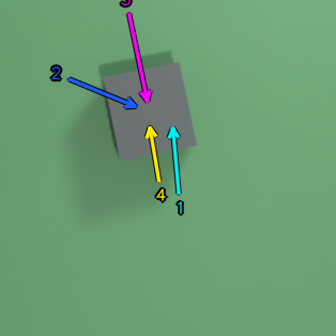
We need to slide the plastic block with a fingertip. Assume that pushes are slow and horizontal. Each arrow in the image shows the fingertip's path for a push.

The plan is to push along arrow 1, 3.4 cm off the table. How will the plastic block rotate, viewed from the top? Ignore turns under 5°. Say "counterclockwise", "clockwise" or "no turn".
counterclockwise
